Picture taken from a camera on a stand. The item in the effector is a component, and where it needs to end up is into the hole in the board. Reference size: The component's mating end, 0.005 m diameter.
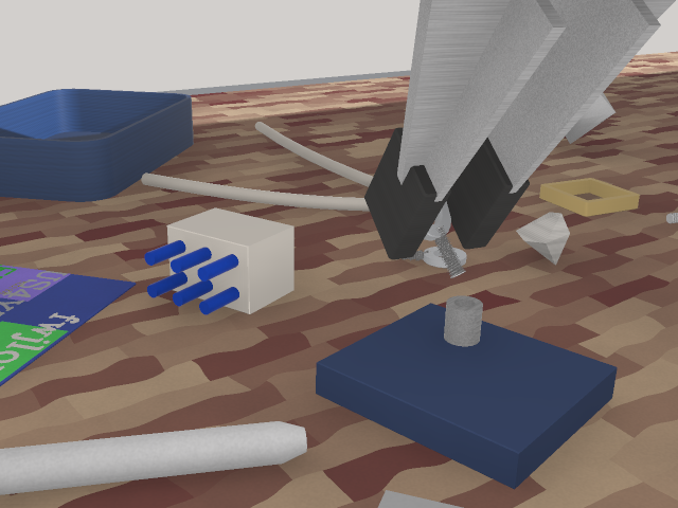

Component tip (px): [458, 275]
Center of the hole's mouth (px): [464, 303]
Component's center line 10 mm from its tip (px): [443, 243]
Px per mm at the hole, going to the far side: 1.4
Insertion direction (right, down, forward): [-0.02, 0.93, 0.36]
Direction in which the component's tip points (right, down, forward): [0.43, 0.90, -0.03]
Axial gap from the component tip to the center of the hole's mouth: 0.8 cm
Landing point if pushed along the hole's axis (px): [456, 301]
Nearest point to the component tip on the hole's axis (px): [466, 276]
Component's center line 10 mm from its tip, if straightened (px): [460, 242]
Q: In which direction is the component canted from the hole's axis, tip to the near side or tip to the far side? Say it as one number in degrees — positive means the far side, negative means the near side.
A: -18
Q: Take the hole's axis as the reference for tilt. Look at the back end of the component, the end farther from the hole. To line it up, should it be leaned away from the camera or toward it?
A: Toward it
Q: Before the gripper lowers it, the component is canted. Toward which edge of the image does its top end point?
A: Left
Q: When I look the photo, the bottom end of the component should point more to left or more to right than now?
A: left
